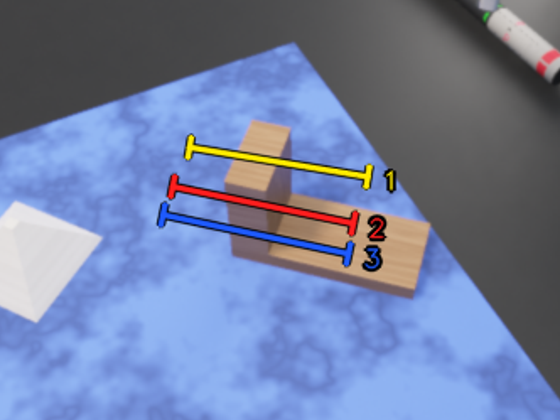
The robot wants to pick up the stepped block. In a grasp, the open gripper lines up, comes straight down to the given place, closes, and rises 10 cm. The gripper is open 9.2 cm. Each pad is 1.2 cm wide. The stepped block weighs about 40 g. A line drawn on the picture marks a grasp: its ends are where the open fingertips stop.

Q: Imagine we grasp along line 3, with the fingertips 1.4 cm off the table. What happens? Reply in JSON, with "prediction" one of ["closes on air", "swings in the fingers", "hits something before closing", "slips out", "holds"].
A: {"prediction": "holds"}
